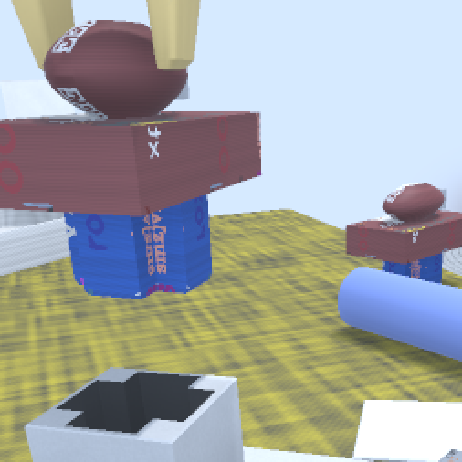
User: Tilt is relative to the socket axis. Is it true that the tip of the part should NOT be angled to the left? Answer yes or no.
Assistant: yes
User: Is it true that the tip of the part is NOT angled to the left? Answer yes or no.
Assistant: no
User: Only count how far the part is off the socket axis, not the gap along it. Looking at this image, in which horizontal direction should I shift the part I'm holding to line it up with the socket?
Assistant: To the left.
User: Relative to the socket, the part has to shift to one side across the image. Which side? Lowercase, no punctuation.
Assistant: left
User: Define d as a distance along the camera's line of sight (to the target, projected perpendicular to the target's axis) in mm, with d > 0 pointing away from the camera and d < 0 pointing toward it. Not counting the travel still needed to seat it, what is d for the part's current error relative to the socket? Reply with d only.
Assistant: 11.2
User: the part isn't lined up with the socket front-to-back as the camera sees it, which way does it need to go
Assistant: forward, toward the camera
